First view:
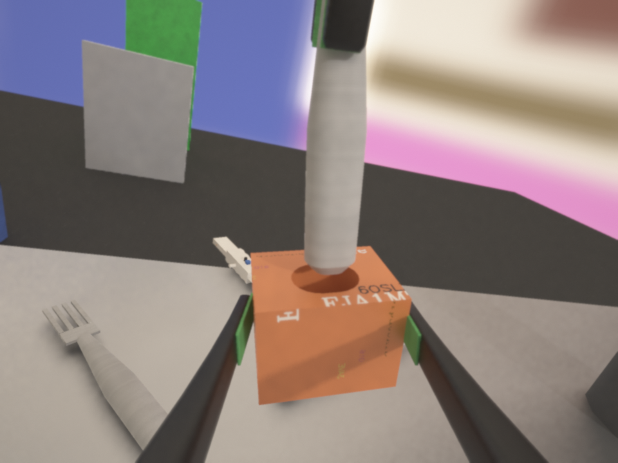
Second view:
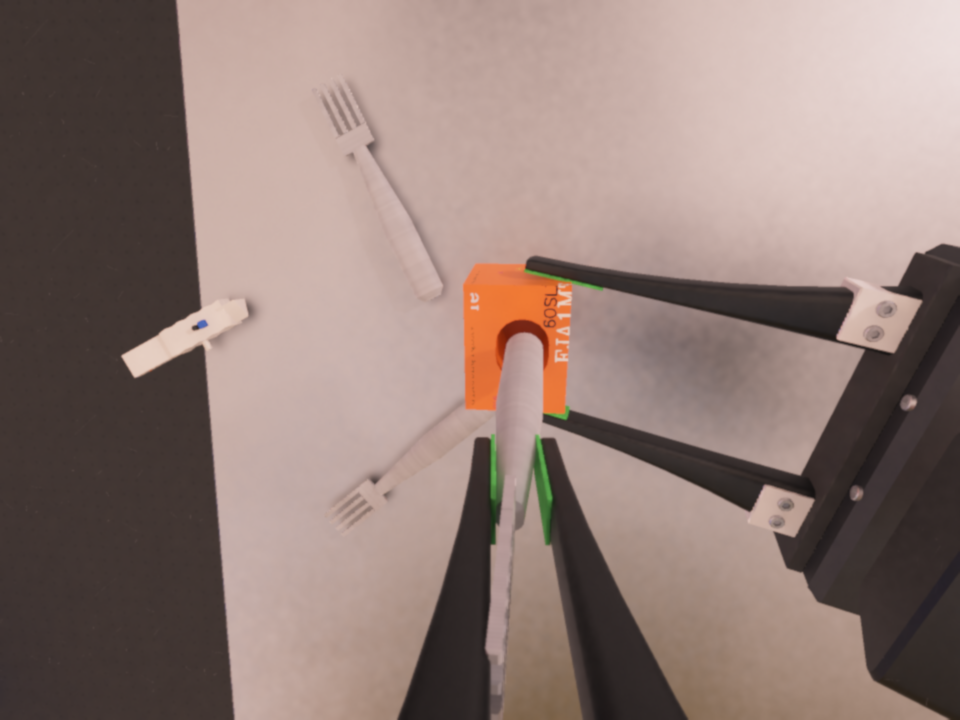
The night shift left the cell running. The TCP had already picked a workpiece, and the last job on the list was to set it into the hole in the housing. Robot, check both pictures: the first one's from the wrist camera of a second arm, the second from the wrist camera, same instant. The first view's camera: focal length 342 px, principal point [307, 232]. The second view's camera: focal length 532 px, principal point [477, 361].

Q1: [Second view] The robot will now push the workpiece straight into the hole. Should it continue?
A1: Yes. It's lined up and straight, so slide it straight in.
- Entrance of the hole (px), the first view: [325, 277]
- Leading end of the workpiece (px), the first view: [329, 268]
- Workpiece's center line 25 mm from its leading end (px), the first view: [333, 197]
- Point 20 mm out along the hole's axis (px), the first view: [328, 222]
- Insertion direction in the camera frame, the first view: [-0.03, 0.91, 0.41]
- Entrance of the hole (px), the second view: [522, 350]
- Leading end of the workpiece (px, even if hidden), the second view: [524, 351]
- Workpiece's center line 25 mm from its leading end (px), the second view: [521, 380]
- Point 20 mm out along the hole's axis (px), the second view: [520, 371]
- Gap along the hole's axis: 3.7 mm
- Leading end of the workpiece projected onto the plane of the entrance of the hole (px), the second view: [524, 348]
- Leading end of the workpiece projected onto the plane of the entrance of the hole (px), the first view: [328, 278]
